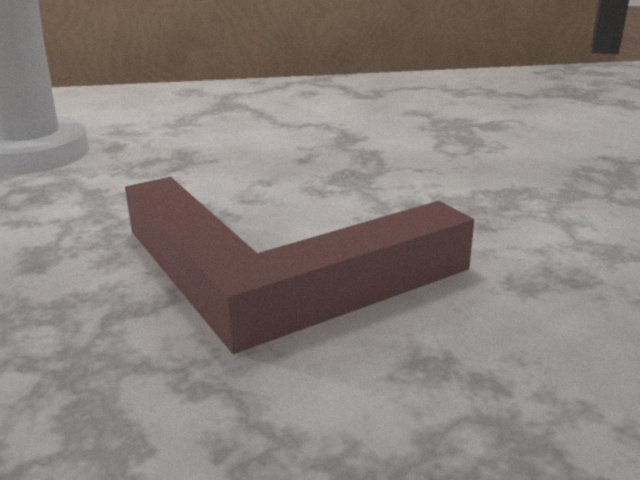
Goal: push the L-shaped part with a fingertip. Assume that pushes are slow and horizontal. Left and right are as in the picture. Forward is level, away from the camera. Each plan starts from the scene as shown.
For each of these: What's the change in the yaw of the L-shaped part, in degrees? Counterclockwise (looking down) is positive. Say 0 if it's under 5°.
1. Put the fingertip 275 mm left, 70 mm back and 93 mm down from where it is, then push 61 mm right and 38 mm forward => -30
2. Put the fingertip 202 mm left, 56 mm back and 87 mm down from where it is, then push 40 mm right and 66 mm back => 0
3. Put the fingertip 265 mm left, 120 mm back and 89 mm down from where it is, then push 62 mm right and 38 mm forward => 0
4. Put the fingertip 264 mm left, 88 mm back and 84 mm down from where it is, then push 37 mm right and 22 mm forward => -12
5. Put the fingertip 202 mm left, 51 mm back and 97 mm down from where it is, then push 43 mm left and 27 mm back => 16
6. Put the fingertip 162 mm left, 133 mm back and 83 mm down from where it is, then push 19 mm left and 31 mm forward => 0
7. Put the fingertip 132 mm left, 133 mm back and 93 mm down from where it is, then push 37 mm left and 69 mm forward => 22
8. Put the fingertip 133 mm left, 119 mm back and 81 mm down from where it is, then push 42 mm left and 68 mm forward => 28
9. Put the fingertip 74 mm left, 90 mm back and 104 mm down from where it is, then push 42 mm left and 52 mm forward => 25
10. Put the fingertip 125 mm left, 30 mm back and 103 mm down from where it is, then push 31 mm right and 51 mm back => -26
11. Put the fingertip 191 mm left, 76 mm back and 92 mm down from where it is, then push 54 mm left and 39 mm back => 0
